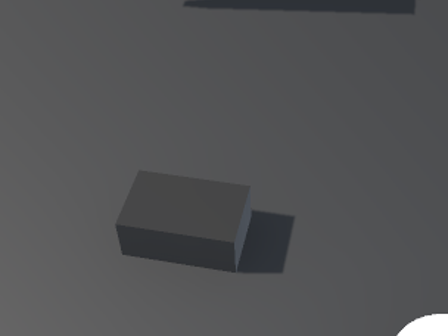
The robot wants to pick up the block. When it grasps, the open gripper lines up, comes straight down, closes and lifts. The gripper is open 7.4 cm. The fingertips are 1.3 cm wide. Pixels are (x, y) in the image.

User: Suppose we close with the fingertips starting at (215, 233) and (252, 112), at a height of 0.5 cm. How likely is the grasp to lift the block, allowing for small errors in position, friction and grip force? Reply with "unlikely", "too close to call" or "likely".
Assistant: unlikely
